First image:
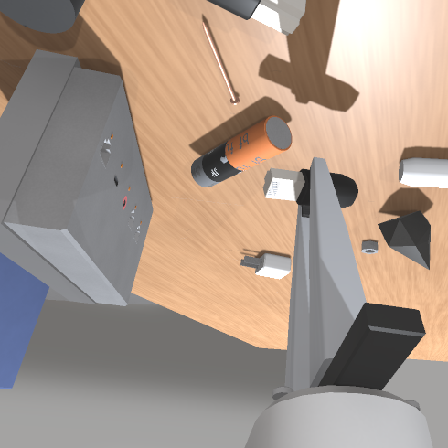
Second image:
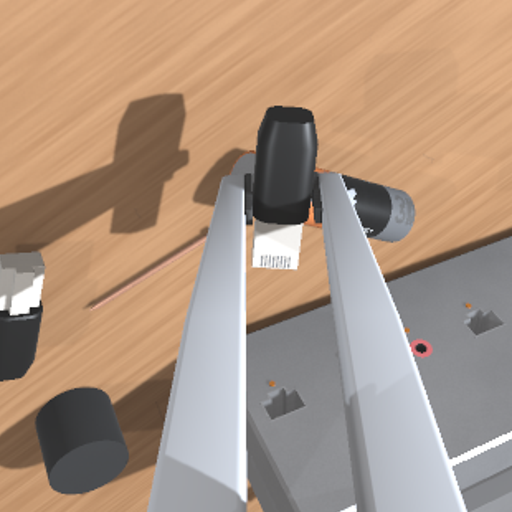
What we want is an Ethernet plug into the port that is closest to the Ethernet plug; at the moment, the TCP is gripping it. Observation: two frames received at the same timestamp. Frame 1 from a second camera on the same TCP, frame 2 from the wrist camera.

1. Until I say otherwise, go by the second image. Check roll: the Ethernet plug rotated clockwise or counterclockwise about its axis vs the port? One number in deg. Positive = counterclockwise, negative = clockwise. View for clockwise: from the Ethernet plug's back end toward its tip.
-24

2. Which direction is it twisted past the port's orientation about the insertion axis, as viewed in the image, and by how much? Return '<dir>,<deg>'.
clockwise,24
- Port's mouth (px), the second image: [283, 404]

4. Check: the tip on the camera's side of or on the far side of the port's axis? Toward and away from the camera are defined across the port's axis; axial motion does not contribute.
Camera's side

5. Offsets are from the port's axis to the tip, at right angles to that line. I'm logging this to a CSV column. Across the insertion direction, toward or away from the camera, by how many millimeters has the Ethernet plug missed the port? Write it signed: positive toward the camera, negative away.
4.7
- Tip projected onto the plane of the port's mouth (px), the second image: [275, 417]

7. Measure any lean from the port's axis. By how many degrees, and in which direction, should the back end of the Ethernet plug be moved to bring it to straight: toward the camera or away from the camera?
13°, toward the camera
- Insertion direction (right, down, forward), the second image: [0.04, 0.79, 0.61]

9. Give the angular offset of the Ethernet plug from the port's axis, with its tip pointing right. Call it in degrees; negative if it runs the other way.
-6

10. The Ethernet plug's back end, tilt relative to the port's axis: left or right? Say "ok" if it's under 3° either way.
Right
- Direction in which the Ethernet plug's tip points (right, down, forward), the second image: [-0.07, 0.90, 0.43]
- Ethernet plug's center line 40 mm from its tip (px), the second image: [289, 119]
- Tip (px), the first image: [267, 182]
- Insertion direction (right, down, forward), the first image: [-0.98, -0.17, -0.12]
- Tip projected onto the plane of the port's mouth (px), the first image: [101, 154]
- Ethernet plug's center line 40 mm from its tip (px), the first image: [348, 192]
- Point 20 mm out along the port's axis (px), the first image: [153, 161]
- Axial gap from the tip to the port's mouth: 69.6 mm
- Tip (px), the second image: [274, 262]
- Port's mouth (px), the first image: [105, 153]
